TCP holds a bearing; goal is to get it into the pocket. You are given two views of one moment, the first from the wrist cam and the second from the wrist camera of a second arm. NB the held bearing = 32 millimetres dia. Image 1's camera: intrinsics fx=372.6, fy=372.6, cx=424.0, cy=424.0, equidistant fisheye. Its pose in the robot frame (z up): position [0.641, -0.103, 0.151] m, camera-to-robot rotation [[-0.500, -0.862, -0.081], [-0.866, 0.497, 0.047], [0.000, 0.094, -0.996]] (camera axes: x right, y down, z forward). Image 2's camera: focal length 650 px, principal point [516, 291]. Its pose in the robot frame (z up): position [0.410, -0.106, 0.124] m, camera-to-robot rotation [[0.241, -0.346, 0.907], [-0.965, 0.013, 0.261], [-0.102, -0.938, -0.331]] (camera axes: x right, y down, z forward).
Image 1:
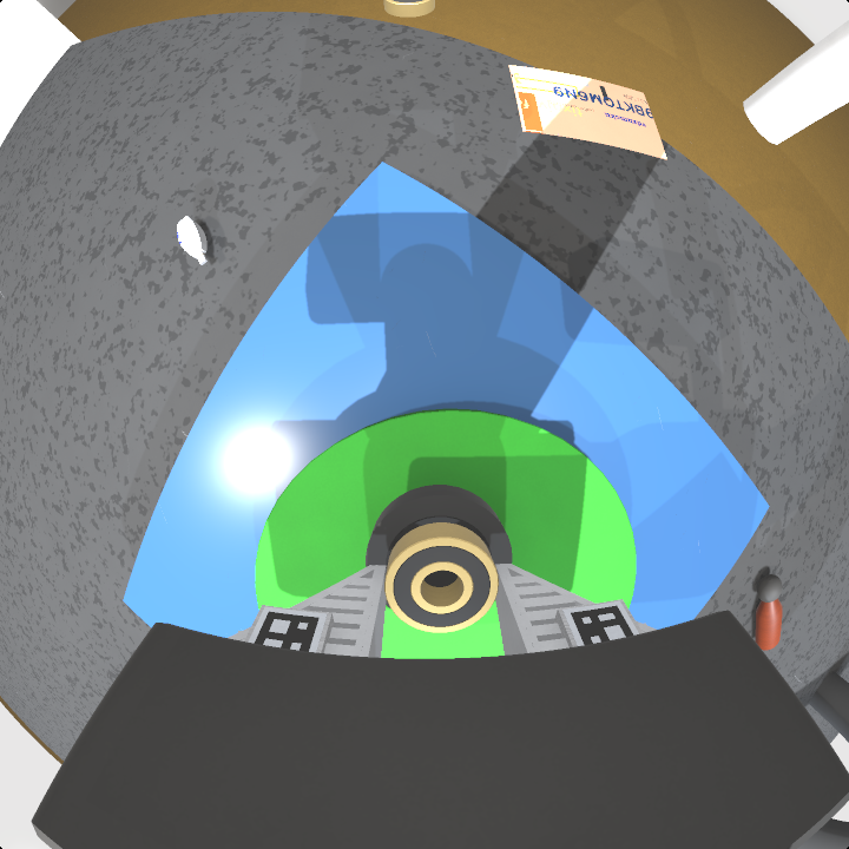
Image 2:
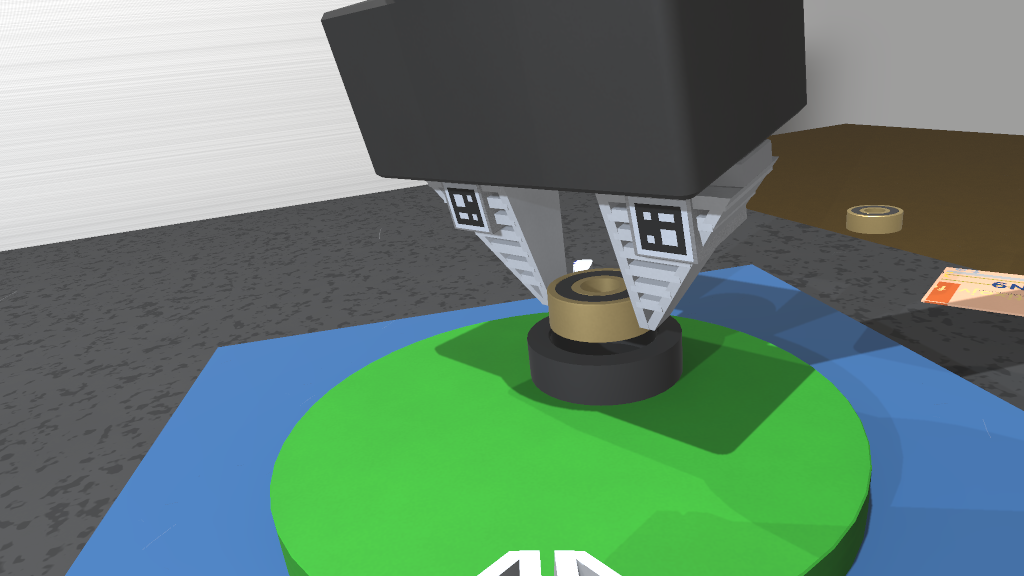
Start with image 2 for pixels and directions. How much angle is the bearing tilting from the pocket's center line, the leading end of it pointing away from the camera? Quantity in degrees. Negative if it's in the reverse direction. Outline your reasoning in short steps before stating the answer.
Leading end at [602, 320]
10 mm back along its center line: [600, 289]
If it were straight, that would be at [600, 289]
The difference has a component of 0.1 px nearer to the camera
At about 1.14 px/mm, that's 0.1 / 1.14 = 0.1 mm
Its rear end leans asin(0.1 / 10) = 1° that way, so its leading end points further from the camera
Answer: 1
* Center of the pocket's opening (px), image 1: [439, 565]
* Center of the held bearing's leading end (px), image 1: [440, 570]
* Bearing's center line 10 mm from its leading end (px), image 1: [441, 586]
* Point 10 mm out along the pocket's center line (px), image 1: [440, 580]
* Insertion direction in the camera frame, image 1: [0.00, -0.09, 1.00]
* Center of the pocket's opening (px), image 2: [603, 331]
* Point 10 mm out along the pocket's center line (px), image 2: [601, 300]
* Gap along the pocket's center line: 3.7 mm
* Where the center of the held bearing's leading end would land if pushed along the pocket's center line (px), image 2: [603, 331]
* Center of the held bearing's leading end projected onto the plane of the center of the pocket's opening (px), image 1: [439, 565]
